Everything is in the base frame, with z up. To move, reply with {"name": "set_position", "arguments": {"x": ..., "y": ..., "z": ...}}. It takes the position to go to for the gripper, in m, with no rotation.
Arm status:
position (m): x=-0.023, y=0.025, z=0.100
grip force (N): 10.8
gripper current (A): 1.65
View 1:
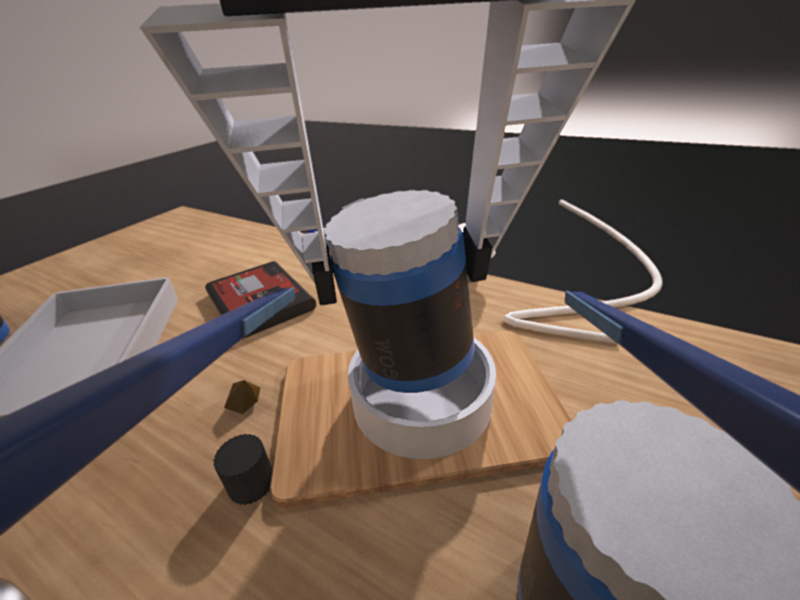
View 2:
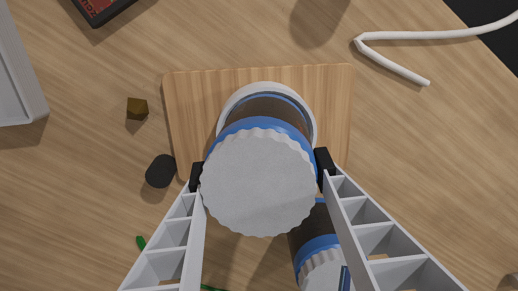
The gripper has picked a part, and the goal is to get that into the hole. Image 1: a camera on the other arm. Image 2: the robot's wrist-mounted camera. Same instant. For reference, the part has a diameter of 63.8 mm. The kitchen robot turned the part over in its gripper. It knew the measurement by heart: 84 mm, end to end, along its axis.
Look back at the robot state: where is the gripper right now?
x=-0.023, y=0.025, z=0.100
